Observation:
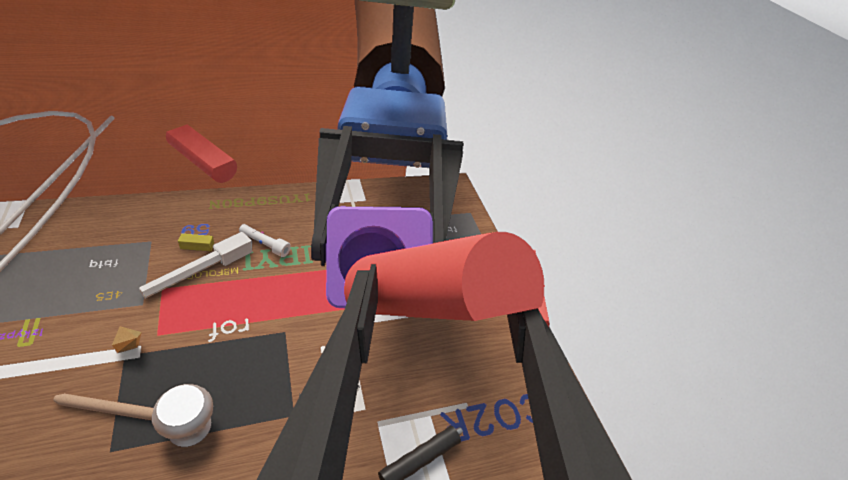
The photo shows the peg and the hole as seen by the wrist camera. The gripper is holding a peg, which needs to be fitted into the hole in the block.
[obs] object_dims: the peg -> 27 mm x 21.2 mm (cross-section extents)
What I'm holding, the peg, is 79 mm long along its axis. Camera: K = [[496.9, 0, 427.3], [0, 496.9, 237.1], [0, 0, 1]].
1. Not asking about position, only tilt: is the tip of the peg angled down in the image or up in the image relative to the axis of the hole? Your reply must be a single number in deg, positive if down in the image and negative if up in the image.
1

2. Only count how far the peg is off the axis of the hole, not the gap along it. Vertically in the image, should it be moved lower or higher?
Higher

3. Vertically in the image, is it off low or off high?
Low

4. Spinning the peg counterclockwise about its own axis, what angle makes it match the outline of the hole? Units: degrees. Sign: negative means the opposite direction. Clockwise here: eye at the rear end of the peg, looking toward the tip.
-7

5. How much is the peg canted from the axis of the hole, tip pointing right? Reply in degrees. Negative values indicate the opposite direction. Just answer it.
-21

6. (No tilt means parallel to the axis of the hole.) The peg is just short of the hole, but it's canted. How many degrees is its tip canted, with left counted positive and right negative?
+21°
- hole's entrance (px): (373, 260)
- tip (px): (376, 289)
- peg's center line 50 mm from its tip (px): (444, 286)
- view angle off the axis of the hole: 4 deg
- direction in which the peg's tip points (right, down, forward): [-0.51, 0.11, 0.86]
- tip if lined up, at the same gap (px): (374, 259)
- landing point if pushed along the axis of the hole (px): (375, 289)
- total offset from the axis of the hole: 11.7 mm
